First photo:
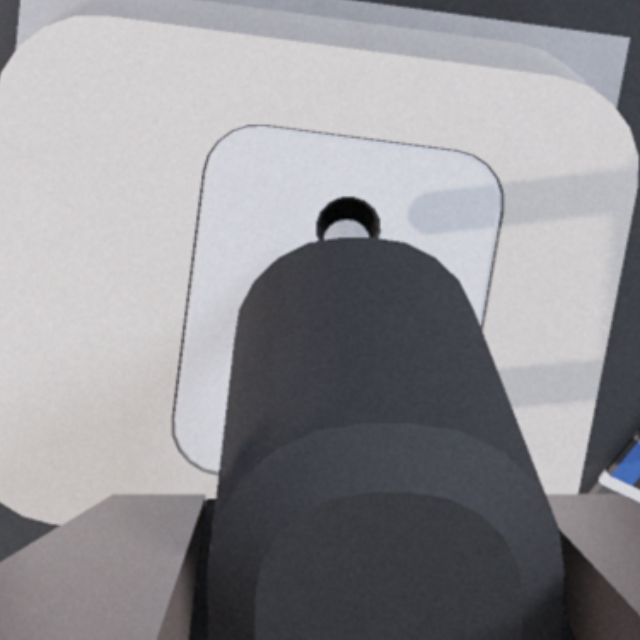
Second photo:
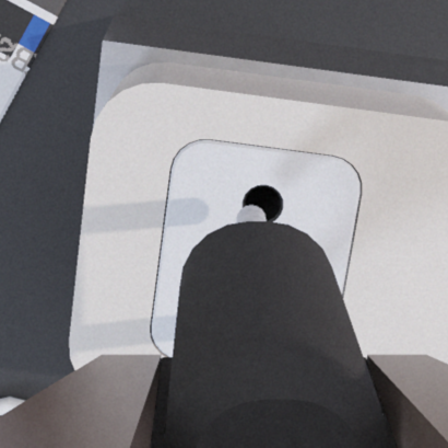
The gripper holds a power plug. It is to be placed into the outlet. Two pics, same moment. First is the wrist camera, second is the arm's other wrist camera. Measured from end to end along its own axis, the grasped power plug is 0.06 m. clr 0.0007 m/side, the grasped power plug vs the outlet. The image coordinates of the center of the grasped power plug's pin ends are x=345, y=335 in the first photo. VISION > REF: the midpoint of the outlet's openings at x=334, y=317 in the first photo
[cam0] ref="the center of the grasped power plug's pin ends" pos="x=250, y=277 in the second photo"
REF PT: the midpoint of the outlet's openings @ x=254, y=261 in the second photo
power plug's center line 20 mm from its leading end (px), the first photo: x=354, y=419
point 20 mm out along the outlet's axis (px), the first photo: x=341, y=395
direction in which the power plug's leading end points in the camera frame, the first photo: [0.00, -0.22, 0.98]
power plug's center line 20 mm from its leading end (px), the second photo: x=256, y=336
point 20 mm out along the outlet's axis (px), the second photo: x=260, y=314
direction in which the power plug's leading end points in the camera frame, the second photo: [0.00, -0.22, 0.98]
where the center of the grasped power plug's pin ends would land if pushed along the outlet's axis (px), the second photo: x=248, y=263
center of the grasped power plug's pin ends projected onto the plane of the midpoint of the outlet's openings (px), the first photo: x=343, y=314
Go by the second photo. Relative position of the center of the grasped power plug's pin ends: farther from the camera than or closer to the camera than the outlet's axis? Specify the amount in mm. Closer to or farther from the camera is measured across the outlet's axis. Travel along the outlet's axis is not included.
0.2 mm farther
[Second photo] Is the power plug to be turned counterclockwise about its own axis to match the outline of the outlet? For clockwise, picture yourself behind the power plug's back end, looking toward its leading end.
no
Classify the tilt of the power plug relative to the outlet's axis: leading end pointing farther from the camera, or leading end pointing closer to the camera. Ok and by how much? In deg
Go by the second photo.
0 degrees
